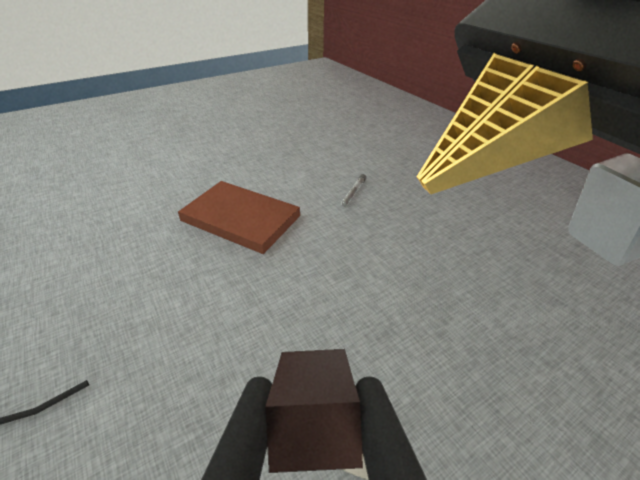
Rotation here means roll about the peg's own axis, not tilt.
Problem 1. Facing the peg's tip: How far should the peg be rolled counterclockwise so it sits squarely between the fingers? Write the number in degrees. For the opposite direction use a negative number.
3
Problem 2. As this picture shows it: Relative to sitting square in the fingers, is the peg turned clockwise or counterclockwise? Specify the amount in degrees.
3° counterclockwise
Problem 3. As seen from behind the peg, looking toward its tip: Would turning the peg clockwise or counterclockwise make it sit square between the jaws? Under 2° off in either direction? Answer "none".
Clockwise
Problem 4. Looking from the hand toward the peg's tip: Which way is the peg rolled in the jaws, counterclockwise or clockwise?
Counterclockwise
